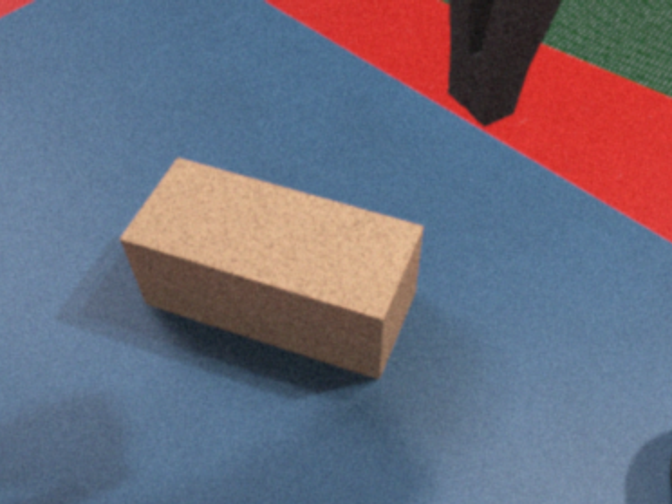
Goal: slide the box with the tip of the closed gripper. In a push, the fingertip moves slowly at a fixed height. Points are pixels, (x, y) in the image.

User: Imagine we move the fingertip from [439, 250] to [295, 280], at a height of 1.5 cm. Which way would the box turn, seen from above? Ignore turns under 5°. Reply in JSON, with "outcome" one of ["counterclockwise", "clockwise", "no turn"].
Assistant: {"outcome": "clockwise"}
